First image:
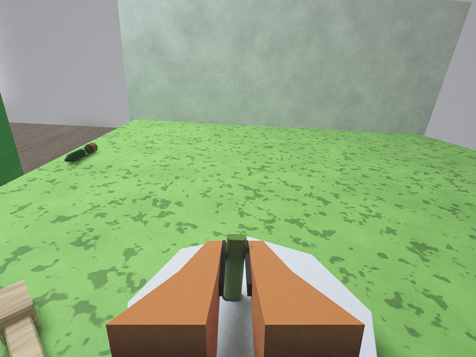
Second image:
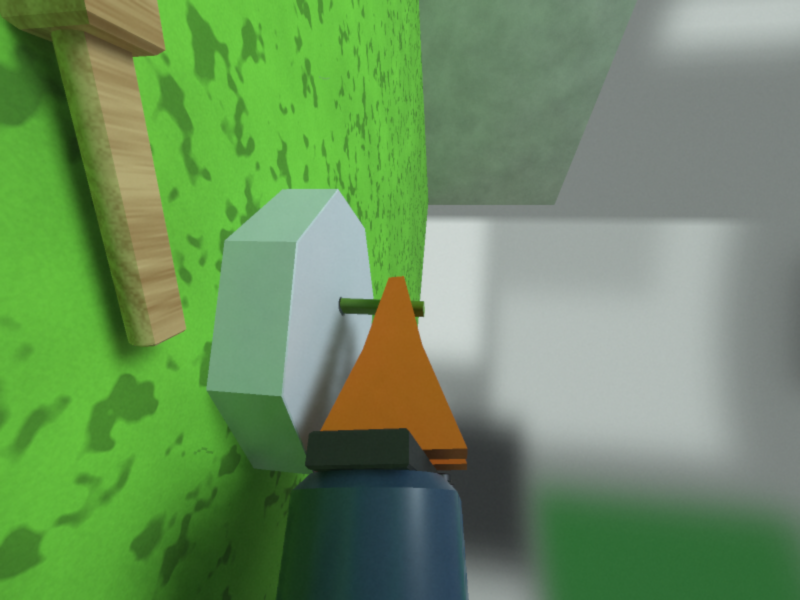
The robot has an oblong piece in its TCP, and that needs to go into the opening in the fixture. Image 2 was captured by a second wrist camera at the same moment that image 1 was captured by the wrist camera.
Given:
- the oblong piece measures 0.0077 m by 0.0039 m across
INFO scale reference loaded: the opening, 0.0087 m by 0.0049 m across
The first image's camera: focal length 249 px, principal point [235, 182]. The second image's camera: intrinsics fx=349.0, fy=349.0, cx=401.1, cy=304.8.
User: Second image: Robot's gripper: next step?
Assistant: It's lined up and straight, so push it straight in.
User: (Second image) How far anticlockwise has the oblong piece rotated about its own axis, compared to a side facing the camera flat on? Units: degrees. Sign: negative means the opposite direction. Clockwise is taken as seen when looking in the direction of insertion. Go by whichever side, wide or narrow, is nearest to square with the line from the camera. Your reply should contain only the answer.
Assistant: -29.0
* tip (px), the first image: [232, 295]
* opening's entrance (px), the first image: [232, 296]
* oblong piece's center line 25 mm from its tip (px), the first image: [236, 247]
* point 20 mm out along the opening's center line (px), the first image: [235, 258]
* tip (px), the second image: [342, 305]
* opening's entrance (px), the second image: [342, 306]
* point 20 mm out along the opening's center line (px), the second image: [396, 309]
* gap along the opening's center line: 0 mm
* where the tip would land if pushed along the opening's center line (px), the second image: [342, 305]
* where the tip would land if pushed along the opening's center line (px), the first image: [232, 295]
